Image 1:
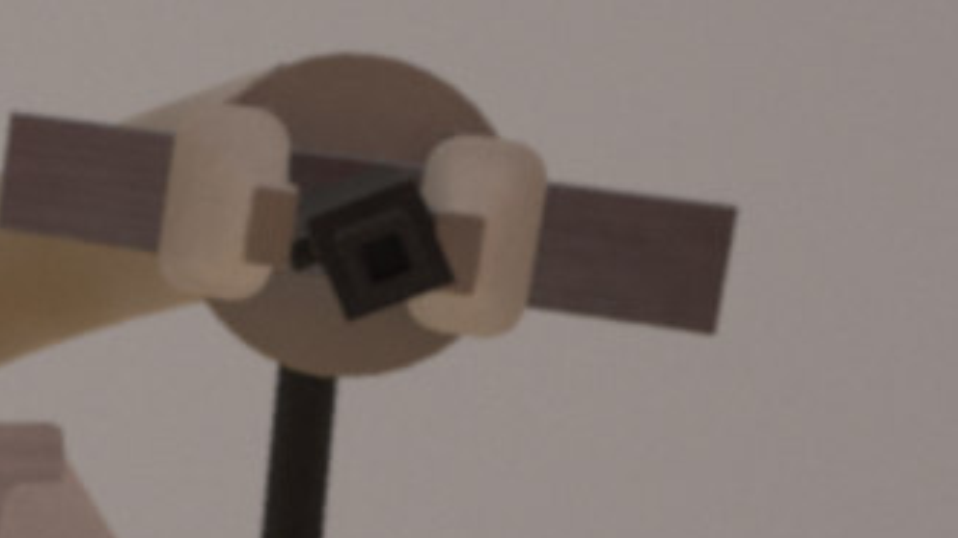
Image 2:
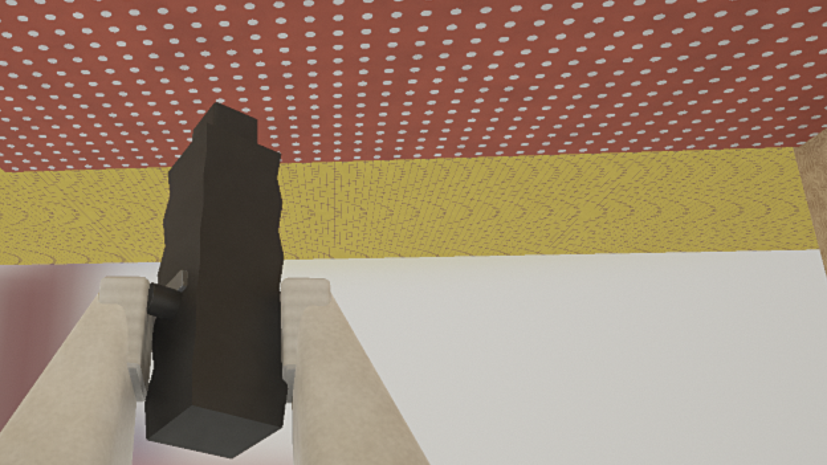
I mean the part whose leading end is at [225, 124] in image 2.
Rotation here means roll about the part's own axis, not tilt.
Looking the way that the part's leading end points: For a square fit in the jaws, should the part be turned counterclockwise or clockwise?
Counterclockwise
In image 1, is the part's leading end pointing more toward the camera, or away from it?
Toward
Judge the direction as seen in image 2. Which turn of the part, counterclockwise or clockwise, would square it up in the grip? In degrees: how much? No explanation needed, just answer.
31° counterclockwise
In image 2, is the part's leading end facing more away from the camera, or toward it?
Away
